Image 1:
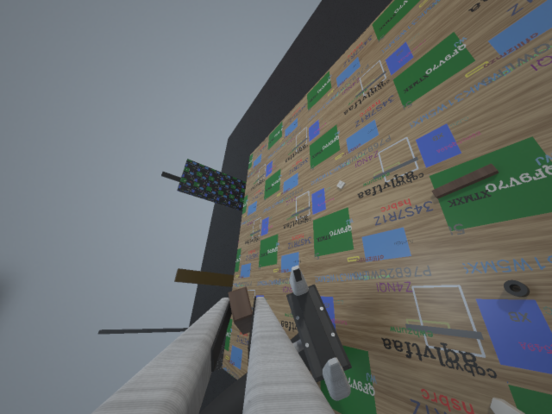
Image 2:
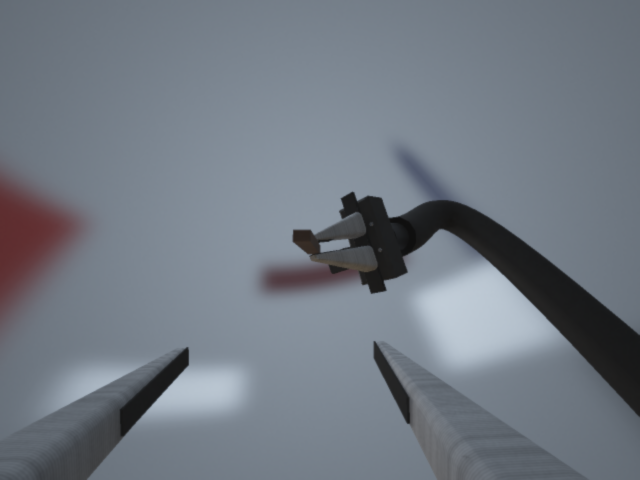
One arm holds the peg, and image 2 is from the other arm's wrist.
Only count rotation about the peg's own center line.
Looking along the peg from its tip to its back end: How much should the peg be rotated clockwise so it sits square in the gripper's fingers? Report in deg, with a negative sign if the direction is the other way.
-17

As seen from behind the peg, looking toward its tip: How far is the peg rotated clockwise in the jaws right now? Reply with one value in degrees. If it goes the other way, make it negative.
-17
